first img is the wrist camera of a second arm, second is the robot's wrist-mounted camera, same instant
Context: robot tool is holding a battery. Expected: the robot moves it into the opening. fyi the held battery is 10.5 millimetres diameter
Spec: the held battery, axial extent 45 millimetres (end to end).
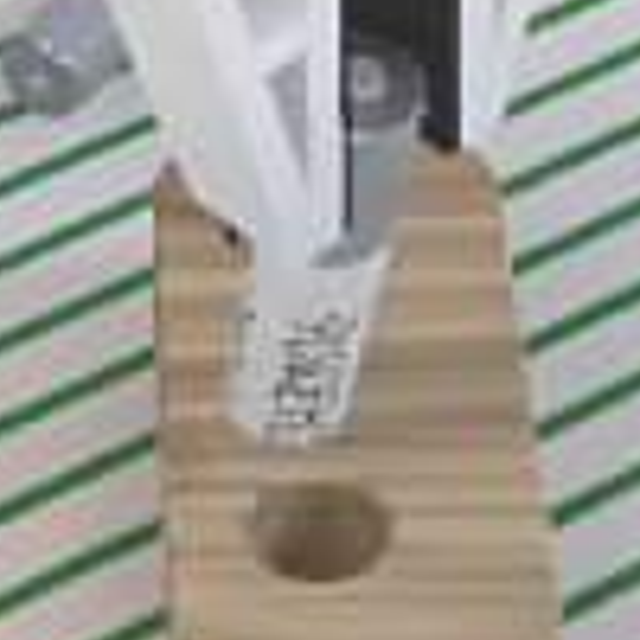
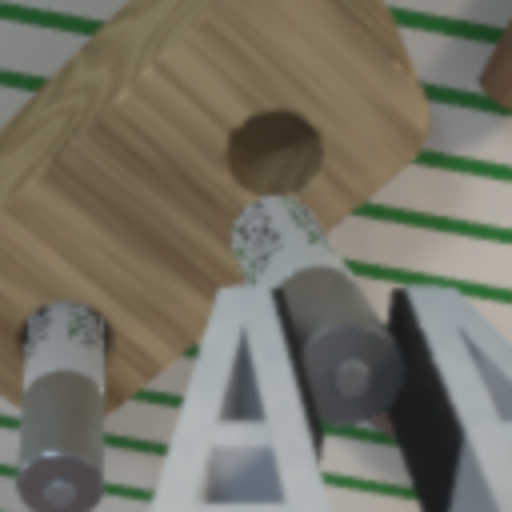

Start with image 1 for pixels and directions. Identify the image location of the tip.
(284, 398)

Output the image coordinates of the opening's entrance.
(316, 523)

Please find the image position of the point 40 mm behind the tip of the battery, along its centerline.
(352, 114)

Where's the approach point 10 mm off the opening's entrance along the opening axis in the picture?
(317, 443)

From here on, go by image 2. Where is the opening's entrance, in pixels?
(275, 158)

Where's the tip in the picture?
(274, 236)

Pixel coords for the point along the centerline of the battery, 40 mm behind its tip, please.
(340, 360)

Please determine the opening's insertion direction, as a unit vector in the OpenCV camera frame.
[0.05, -0.52, 0.85]

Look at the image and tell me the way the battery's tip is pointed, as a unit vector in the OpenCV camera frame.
[0.00, -0.32, 0.95]

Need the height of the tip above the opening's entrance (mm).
11.5 mm

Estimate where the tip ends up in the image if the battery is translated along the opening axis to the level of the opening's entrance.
(266, 191)

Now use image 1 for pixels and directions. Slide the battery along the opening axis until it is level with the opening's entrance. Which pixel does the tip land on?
(283, 490)

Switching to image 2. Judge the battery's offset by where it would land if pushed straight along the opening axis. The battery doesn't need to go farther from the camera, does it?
No, it doesn't.

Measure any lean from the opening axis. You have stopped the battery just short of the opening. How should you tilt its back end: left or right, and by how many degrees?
Left, 6°

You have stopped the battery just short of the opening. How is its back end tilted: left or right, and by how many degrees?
Right, 6°

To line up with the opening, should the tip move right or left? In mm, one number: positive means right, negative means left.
1.9

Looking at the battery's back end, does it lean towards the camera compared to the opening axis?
yes
